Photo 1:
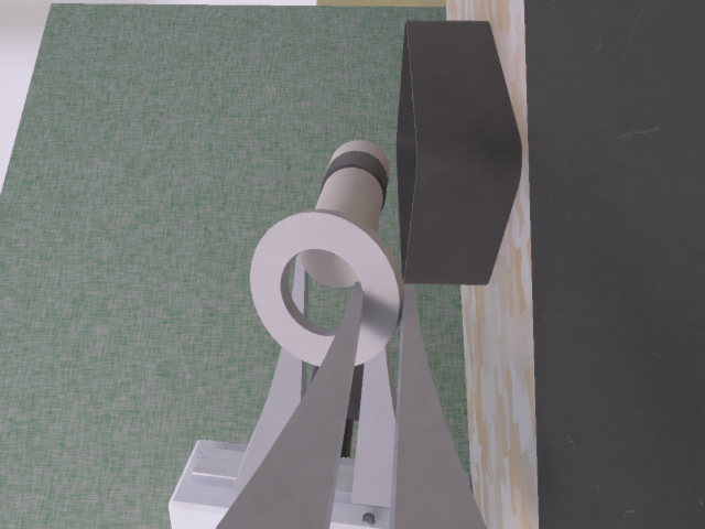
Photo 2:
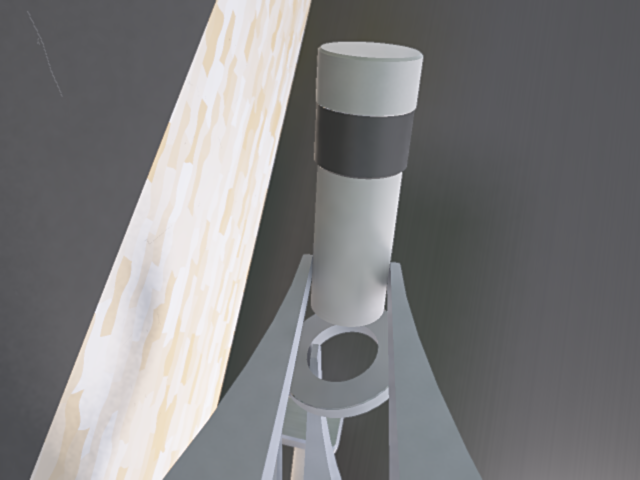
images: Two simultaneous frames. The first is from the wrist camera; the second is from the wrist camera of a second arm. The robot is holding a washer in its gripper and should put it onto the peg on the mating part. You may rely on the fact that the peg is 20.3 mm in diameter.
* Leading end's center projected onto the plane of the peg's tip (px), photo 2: (346, 300)
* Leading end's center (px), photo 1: (328, 287)
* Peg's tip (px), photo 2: (347, 303)
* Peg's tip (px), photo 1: (336, 256)
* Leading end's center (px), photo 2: (342, 350)
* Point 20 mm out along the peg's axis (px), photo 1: (325, 296)
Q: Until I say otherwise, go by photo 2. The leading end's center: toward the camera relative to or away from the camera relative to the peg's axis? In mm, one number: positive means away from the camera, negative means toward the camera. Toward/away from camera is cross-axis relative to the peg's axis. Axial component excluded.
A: 2
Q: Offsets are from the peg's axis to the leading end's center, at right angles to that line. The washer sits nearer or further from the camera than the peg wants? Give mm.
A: Further, 2 mm.
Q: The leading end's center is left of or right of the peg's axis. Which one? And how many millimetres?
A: 0 mm
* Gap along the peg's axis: 18 mm
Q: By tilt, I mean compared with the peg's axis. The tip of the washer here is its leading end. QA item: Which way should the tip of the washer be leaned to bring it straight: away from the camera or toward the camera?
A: The tip should be leaned 11° away from the camera.
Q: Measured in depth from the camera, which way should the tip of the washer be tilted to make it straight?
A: Away from the camera
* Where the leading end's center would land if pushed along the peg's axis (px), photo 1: (337, 251)
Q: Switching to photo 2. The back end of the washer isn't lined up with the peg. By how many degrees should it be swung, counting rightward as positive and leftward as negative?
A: -17°
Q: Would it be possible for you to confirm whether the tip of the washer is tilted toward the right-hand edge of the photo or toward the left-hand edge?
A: It is tilted toward the left-hand edge.
